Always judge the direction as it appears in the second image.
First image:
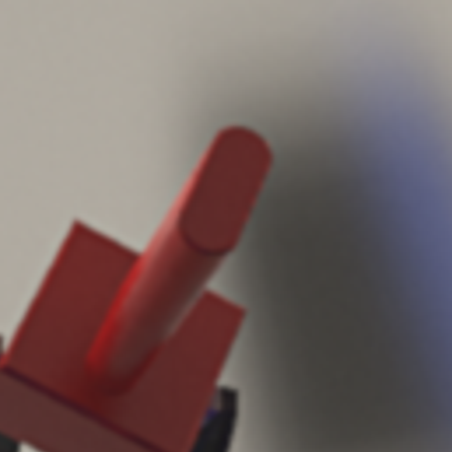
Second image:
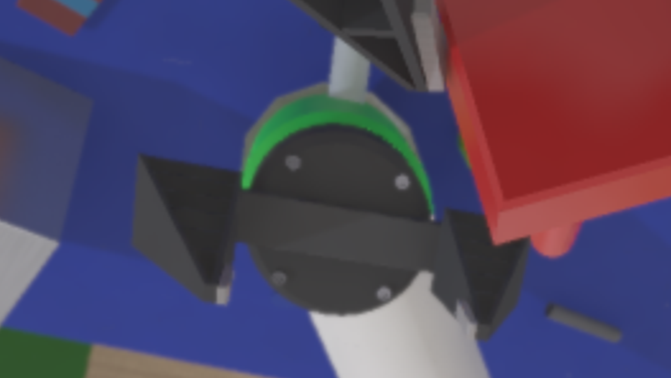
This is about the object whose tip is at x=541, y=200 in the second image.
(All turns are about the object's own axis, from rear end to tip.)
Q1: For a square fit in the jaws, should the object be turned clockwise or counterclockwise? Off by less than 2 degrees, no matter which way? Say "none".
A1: clockwise

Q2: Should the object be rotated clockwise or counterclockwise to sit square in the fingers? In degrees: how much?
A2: clockwise, 20 degrees

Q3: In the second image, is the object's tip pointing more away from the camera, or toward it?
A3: away
